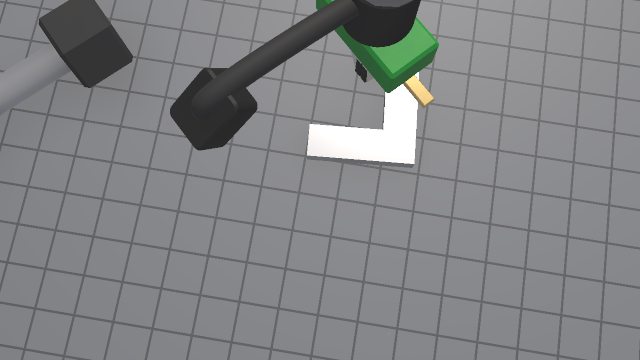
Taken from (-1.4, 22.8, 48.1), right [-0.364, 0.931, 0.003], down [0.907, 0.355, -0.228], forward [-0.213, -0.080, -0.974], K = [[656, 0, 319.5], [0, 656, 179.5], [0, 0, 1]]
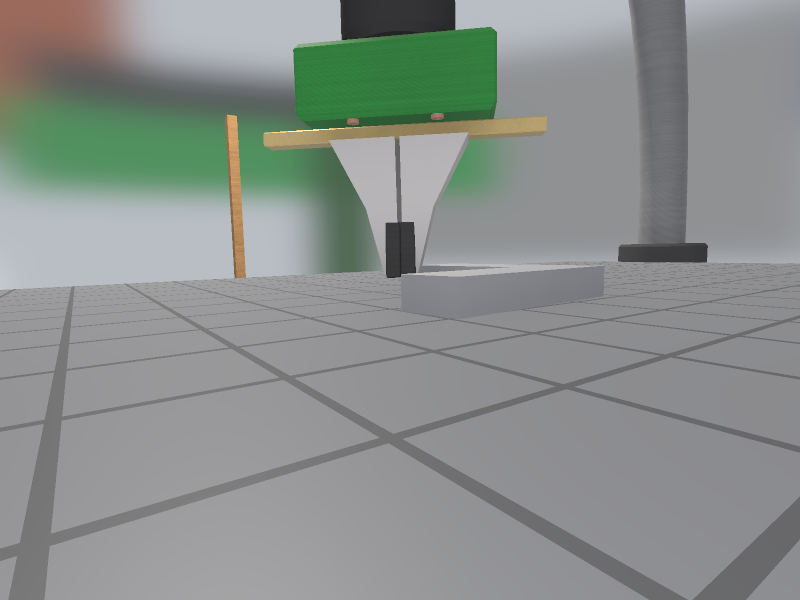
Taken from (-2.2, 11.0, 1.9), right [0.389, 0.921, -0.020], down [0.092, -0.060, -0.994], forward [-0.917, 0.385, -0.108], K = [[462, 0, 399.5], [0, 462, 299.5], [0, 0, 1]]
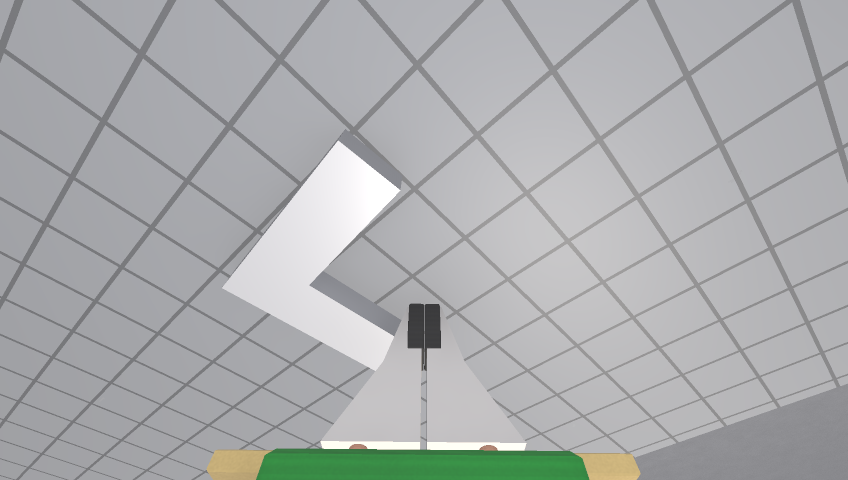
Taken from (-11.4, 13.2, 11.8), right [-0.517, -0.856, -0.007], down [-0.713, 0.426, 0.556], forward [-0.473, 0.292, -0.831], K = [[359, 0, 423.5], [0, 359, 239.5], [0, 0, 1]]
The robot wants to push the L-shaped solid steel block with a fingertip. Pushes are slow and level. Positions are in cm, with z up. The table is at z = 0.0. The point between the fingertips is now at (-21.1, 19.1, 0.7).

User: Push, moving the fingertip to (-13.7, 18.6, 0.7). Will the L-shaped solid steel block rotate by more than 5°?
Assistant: Yes.

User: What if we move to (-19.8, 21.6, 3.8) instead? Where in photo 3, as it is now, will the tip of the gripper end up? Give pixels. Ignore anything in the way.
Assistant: (346, 380)

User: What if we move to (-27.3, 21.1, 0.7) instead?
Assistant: (453, 400)
